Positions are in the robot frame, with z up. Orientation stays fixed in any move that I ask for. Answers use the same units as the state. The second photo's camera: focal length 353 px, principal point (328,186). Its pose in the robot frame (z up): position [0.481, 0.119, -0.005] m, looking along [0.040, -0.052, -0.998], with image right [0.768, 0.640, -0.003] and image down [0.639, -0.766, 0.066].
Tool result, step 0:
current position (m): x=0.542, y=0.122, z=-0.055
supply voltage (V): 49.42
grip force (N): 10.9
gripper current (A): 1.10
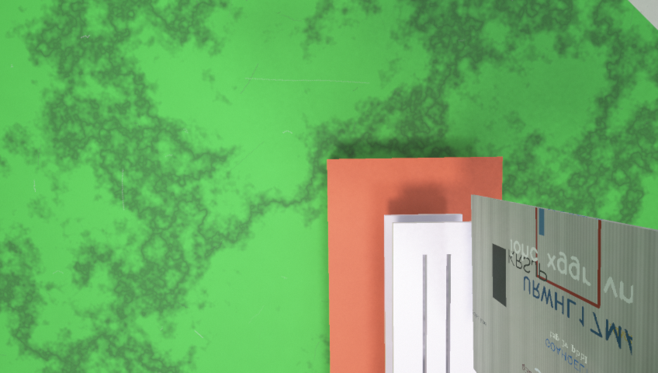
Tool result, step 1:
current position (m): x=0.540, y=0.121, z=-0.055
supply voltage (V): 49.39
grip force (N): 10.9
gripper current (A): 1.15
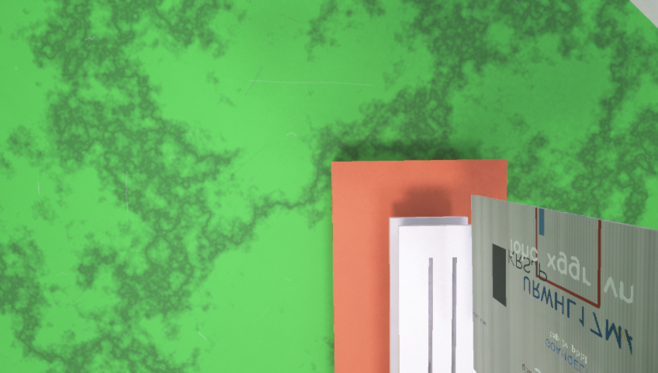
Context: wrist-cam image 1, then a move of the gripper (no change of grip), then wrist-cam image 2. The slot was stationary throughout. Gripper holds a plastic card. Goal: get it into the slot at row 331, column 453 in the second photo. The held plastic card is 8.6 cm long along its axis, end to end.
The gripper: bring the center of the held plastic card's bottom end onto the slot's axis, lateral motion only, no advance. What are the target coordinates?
x=0.557, y=0.103, z=-0.055
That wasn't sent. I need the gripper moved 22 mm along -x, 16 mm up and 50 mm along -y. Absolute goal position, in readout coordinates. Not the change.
x=0.518, y=0.071, z=-0.039
